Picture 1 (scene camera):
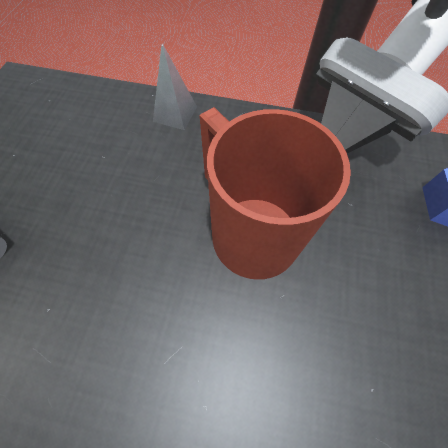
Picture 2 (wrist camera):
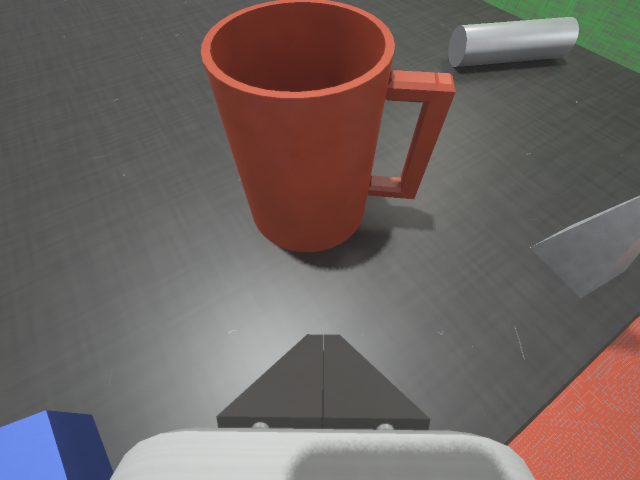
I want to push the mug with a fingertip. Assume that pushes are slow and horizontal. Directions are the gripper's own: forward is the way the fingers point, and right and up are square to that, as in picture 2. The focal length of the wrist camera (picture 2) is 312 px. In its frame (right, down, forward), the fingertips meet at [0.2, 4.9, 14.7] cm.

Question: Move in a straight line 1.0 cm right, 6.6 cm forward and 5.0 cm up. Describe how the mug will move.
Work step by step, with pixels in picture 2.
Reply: The push goes from [323, 344] to [340, 205].
In picture 2, it goes mostly up.
The center of mass is at [316, 153]. Projected to the push's height, it's at [317, 189].
The push's line passes right of the center of mass.
Pushing up, right of the center of mass, turns it counterclockwise.
Answer: It slides, and turns counterclockwise by about 10° (seen from above).
